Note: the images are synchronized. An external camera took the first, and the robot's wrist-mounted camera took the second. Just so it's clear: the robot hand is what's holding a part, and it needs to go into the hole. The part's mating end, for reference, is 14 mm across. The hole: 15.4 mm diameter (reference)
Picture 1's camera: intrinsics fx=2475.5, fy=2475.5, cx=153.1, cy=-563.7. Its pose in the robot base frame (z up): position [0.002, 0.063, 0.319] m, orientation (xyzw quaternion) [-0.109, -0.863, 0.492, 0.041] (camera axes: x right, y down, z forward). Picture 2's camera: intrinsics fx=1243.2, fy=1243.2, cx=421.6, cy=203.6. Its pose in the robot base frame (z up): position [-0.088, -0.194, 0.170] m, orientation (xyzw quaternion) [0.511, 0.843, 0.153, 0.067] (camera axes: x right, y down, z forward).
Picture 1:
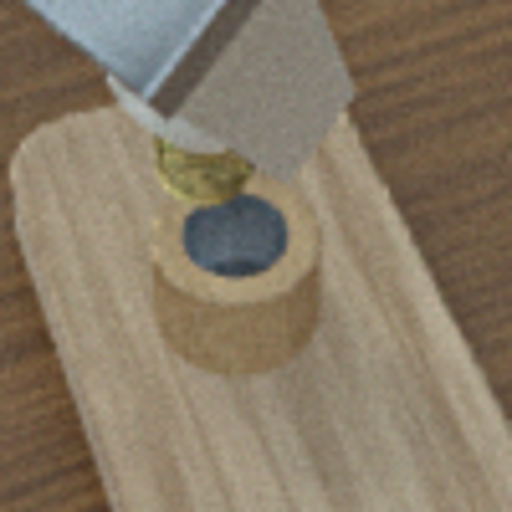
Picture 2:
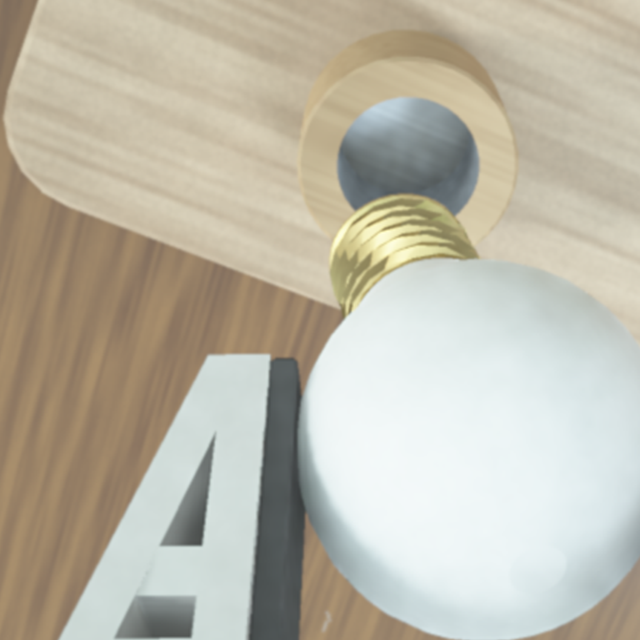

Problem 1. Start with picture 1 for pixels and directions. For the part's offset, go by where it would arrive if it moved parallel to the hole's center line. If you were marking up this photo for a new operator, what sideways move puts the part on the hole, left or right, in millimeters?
Right, 4 mm

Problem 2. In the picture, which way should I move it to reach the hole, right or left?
right

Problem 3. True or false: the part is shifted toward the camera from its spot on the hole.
True

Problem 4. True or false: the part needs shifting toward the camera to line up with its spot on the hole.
False

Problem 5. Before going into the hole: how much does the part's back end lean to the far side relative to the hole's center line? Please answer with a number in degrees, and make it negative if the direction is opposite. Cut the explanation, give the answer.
-12

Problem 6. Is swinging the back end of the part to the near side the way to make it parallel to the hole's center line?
no
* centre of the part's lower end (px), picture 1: x=204, y=163
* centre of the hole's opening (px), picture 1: x=235, y=234
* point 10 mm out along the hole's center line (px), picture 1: x=234, y=185
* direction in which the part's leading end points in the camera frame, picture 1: [0.00, 0.73, 0.68]
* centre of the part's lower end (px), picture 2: x=397, y=255
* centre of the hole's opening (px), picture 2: x=408, y=166
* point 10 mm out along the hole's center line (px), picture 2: x=411, y=196
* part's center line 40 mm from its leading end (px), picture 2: x=518, y=526
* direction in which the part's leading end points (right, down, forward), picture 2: [-0.22, -0.42, 0.88]
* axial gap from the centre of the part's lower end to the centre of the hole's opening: 16 mm
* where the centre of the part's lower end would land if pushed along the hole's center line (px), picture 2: x=393, y=202
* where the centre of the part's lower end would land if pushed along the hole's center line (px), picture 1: x=207, y=243
